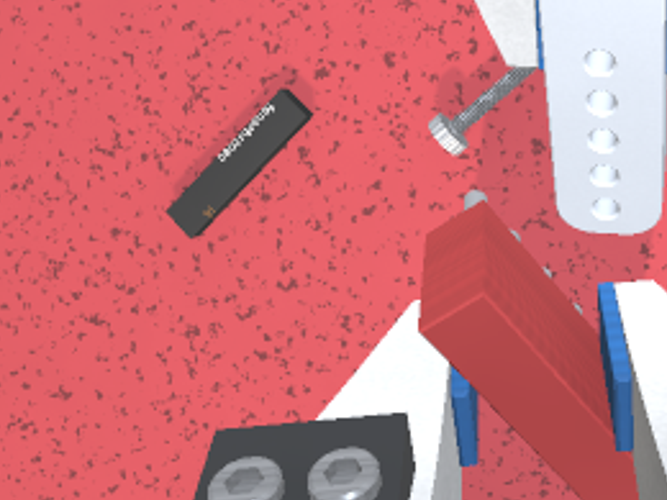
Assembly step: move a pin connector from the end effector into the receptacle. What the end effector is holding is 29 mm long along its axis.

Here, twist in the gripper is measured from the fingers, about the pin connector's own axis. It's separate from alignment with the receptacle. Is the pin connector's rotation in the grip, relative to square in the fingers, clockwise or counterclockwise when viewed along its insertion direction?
Counterclockwise
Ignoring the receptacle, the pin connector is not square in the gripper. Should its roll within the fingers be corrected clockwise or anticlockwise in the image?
Clockwise
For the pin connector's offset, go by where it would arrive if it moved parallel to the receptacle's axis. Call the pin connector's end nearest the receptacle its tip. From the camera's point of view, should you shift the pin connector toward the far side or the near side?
The near side
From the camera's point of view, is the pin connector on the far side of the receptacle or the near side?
The far side
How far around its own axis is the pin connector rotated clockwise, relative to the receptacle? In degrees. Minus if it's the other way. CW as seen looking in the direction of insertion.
-31
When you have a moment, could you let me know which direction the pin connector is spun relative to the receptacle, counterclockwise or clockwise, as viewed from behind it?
Counterclockwise
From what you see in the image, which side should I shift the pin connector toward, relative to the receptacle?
The right
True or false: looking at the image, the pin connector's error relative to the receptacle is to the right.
False
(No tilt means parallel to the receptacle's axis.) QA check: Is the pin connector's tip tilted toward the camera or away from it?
The tip is tilted 15° away from the camera.
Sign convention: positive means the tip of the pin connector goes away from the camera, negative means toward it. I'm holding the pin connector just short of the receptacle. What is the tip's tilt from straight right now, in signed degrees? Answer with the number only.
15
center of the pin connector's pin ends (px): x=540, y=276
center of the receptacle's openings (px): x=602, y=141
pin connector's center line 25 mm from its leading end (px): x=551, y=398
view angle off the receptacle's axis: 42 degrees
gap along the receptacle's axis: 29.4 mm
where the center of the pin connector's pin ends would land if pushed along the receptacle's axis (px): x=567, y=141
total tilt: 18 degrees
